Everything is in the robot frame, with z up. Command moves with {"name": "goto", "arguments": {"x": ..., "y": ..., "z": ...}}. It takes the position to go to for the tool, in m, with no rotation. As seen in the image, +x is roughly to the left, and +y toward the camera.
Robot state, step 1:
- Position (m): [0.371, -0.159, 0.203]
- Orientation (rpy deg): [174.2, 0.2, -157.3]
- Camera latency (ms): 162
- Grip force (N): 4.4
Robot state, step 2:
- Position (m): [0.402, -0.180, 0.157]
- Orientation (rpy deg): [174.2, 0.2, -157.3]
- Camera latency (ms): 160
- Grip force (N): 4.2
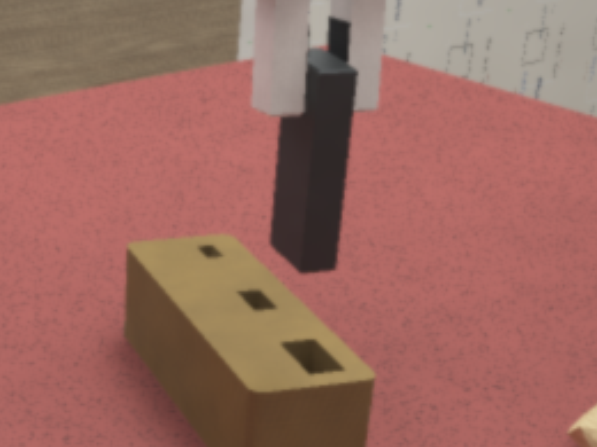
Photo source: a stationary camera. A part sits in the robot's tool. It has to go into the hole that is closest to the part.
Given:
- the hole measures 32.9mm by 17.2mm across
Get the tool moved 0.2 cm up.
{"name": "goto", "arguments": {"x": 0.402, "y": -0.180, "z": 0.159}}
